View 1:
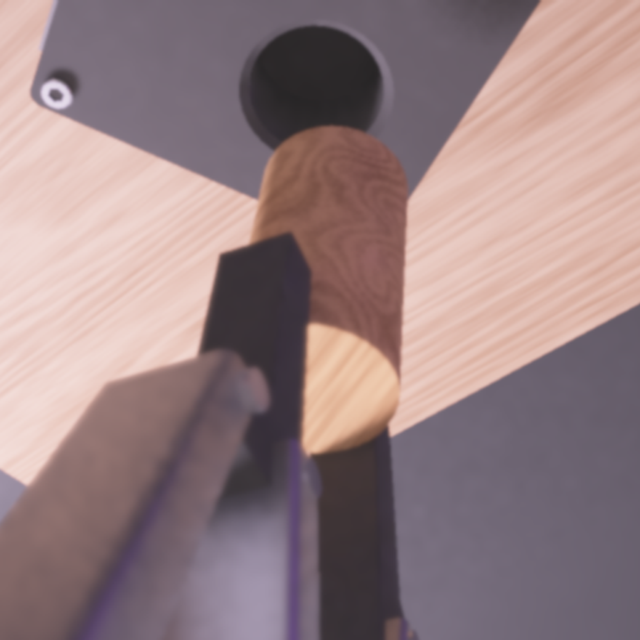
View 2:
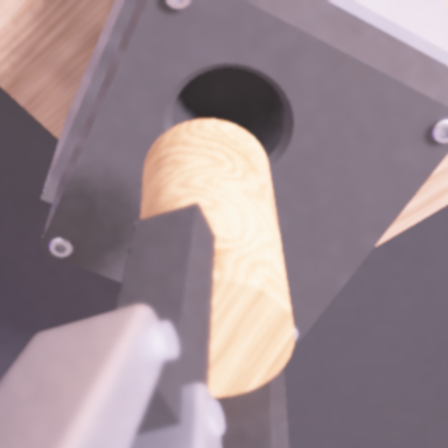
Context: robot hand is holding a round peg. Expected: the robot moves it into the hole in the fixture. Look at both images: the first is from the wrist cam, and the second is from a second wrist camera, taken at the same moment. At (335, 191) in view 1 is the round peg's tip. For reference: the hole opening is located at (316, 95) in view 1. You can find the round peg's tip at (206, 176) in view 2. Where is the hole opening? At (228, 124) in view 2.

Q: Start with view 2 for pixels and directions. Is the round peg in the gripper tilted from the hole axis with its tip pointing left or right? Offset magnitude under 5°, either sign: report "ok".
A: ok
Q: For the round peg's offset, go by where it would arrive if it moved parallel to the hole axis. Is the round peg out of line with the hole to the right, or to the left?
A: left
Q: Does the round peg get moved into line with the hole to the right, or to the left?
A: right
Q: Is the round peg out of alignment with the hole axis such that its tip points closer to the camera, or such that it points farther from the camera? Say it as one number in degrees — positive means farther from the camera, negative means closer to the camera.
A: 2
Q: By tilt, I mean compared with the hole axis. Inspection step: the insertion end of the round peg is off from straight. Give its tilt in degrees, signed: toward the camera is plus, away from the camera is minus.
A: -2°
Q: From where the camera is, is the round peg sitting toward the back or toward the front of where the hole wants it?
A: front
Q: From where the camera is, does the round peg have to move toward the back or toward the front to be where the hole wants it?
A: back
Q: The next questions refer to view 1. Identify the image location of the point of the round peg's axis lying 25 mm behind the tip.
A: (325, 270)
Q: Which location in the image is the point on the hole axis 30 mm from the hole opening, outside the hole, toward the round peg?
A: (312, 169)
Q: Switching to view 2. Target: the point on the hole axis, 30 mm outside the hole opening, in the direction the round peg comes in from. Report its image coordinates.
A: (226, 191)
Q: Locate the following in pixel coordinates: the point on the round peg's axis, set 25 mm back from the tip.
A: (209, 241)
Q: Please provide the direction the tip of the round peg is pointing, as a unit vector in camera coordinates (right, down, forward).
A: [-0.07, -0.67, 0.74]
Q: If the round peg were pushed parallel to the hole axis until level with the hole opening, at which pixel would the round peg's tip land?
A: (211, 109)
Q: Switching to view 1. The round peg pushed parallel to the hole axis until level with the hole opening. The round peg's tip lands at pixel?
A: (337, 114)
